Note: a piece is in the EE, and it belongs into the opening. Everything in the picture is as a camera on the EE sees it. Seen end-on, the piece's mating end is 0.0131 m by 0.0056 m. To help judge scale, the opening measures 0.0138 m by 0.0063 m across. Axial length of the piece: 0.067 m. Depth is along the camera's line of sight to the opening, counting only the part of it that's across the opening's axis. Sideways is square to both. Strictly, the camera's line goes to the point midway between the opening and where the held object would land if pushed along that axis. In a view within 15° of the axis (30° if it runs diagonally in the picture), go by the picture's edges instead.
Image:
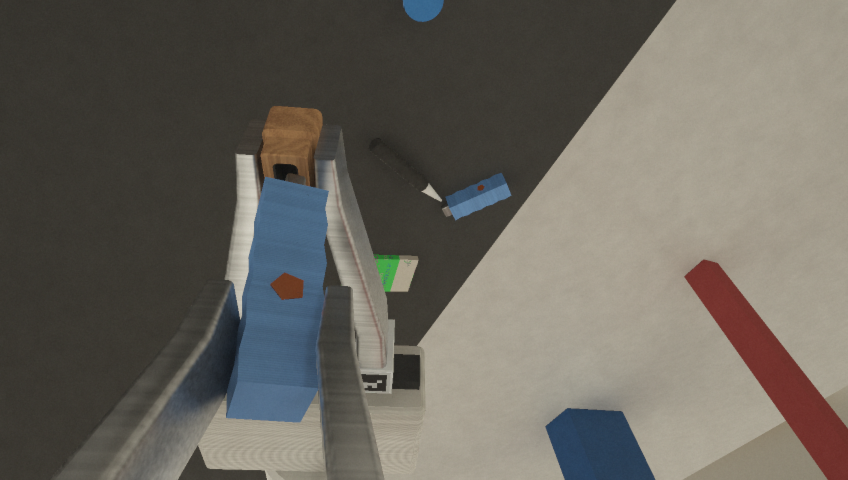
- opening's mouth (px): [287, 182]
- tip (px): [292, 189]
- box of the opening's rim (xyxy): [274, 164, 299, 199]
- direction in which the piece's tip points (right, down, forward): [-0.10, -0.74, 0.66]
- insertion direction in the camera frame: [-0.01, -0.74, 0.67]
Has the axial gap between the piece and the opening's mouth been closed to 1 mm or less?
no
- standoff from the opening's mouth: 0.0038 m
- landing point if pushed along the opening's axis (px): [294, 181]
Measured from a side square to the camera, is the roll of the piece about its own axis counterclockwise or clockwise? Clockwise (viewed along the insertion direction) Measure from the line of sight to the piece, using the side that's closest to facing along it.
clockwise
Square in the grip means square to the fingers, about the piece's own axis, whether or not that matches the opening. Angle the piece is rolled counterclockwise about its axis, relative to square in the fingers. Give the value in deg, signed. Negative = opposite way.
-17
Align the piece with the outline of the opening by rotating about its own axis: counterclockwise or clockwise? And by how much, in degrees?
17 deg counterclockwise
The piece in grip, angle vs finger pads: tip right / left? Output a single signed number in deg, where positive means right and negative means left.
-6
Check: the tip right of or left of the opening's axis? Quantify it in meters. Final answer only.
0.0019 m right
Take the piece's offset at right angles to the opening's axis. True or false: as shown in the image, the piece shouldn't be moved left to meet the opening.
False
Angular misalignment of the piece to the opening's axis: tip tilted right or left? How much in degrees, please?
5 deg left
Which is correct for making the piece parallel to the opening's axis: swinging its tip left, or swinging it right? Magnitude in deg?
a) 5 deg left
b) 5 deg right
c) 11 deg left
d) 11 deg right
b
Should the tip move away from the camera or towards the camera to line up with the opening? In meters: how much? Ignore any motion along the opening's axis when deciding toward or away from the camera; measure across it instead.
0.0014 m away
